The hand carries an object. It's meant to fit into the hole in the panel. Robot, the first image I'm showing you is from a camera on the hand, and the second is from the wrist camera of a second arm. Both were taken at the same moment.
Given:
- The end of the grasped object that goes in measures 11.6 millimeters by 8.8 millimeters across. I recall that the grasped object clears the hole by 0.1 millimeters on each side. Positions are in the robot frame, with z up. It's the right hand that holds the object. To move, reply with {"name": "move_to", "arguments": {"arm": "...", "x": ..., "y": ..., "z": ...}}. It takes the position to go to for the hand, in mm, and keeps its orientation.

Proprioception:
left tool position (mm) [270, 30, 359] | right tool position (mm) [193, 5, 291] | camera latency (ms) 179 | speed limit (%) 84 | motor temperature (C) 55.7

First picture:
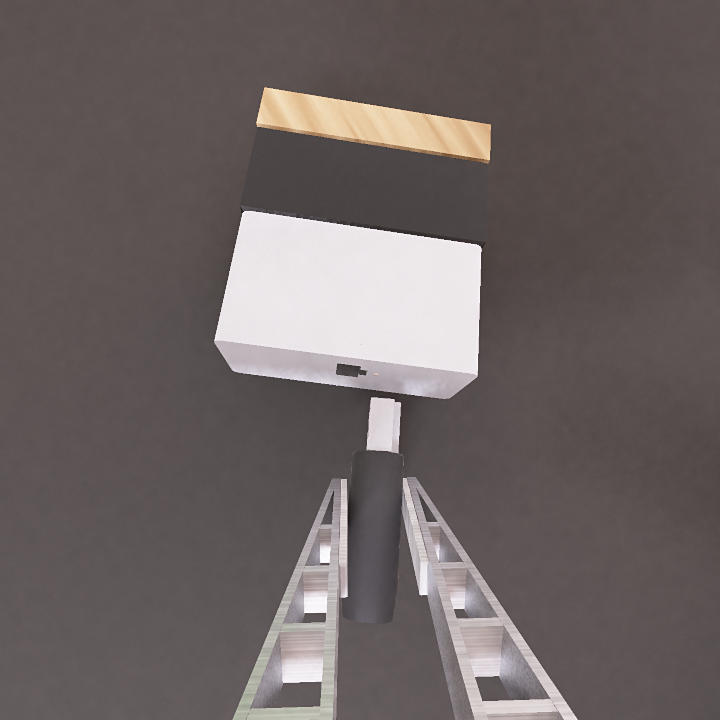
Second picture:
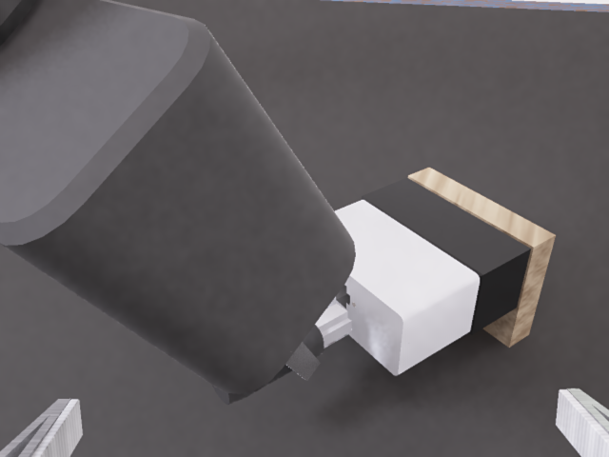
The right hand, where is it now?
[193, 5, 291]
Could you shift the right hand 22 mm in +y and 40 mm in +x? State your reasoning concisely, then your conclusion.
Now at [193, 5, 291]
Move by [40, 22, 0]
x: 193 + 40 = 233
y: 5 + 22 = 27
z: 291 + 0 = 291
Final answer: {"name": "move_to", "arguments": {"arm": "right", "x": 233, "y": 27, "z": 291}}
